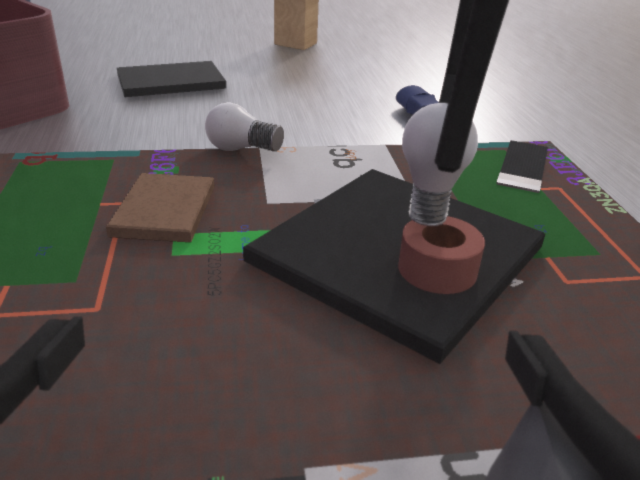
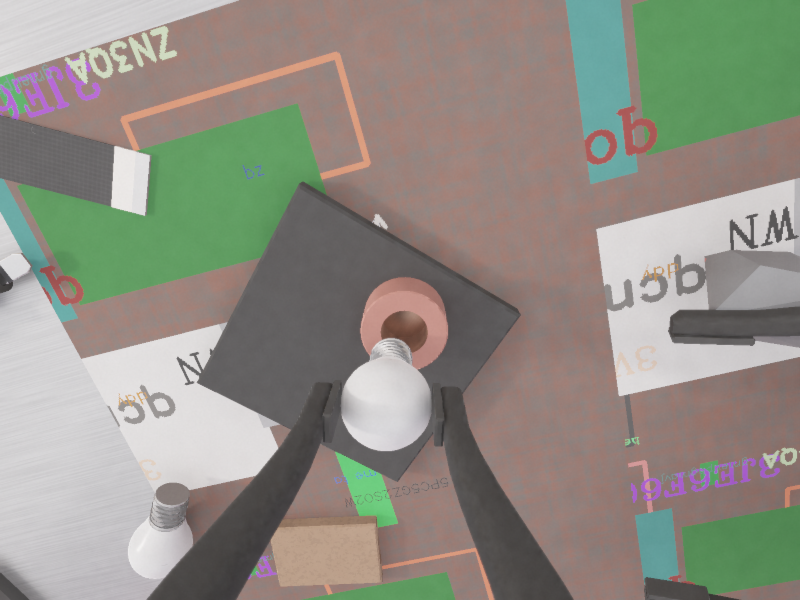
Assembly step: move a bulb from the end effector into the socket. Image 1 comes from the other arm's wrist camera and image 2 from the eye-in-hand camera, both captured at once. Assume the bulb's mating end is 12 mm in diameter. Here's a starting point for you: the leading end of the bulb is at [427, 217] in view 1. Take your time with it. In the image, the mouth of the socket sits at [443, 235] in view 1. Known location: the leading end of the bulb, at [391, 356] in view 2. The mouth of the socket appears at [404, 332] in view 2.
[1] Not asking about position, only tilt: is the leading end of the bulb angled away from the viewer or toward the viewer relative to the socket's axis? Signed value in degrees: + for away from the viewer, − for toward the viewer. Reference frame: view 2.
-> -0.1

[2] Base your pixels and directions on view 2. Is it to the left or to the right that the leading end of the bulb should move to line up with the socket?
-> Right

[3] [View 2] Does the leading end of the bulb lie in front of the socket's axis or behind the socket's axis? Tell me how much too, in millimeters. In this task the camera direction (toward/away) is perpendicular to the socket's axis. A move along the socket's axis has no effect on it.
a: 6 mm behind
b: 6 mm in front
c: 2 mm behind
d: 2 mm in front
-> a

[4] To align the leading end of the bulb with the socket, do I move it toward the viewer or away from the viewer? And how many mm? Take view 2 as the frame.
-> Toward, 6 mm

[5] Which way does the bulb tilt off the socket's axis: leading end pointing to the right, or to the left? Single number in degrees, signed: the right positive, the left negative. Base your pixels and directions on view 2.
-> 0.6
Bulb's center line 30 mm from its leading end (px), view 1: [441, 126]
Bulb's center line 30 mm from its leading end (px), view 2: [385, 414]
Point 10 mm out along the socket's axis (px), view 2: [403, 347]
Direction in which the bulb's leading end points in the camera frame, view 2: [0.02, -0.36, 0.93]
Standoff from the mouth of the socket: 4 mm
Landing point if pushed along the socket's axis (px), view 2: [392, 349]
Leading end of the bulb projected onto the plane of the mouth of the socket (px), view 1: [425, 227]

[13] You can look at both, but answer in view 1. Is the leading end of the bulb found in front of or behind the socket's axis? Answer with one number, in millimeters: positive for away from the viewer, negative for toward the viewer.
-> 3

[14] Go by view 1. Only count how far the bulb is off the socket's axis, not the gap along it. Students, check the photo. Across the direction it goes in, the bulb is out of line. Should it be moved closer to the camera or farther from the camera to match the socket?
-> Closer
